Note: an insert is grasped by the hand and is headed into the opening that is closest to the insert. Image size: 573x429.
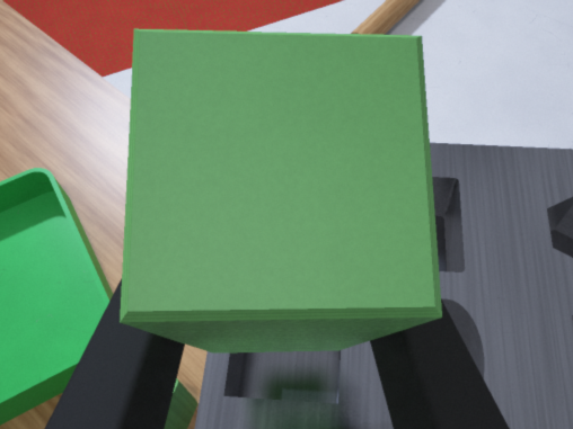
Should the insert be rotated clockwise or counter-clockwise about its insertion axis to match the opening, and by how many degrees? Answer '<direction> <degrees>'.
clockwise 6

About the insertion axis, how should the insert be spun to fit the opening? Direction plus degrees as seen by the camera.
CW 6°

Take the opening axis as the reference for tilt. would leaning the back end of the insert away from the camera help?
yes

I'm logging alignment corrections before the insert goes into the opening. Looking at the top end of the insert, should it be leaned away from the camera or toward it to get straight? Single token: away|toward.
away

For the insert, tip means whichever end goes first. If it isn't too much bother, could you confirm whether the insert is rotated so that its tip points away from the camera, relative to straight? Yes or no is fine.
Yes

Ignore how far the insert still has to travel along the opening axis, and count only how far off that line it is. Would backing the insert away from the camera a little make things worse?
Yes

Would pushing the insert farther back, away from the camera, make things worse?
Yes

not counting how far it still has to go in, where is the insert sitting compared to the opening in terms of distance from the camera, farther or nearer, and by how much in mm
farther, 3 mm

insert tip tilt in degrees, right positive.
-2
